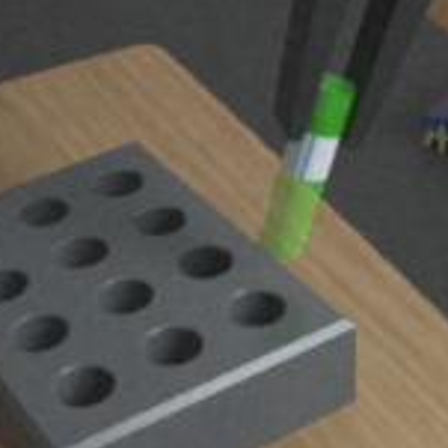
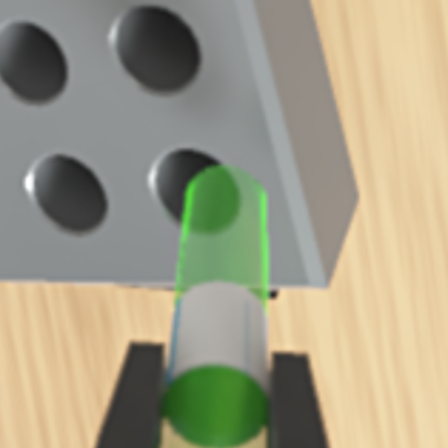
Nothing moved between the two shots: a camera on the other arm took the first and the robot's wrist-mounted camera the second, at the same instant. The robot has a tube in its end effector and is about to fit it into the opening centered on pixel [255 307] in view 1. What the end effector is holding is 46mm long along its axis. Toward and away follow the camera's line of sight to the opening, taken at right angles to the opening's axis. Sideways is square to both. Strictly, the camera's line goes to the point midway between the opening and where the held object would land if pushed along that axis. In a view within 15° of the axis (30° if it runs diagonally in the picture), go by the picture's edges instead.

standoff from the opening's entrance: 10.2 mm
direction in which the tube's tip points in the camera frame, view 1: [-0.28, 0.77, 0.57]
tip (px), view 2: [226, 196]
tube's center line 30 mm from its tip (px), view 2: [217, 370]
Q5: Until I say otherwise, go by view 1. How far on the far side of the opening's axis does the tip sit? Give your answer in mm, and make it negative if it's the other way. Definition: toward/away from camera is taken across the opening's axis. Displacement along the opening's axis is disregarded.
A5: 10.4
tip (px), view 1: [278, 248]
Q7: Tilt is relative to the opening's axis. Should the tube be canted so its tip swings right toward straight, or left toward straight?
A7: Right
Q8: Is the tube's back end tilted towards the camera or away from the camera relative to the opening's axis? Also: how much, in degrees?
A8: away, 4.3°
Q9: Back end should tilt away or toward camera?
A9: toward
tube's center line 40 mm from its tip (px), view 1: [324, 106]
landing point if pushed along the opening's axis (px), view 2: [248, 157]
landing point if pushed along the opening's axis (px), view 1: [279, 281]
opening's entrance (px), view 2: [194, 191]
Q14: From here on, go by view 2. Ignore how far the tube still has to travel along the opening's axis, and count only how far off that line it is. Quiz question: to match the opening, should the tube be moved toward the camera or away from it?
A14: Away from it
